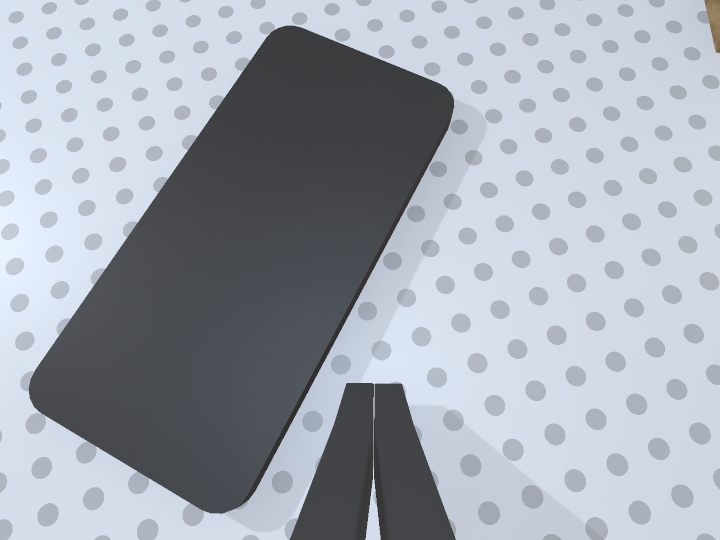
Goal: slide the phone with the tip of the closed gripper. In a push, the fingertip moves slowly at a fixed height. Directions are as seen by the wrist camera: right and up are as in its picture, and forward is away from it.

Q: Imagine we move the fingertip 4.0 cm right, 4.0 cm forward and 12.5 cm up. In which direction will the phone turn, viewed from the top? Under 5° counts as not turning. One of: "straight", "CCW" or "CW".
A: straight

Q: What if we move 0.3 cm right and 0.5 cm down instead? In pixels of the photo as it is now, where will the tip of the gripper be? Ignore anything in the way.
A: (384, 423)
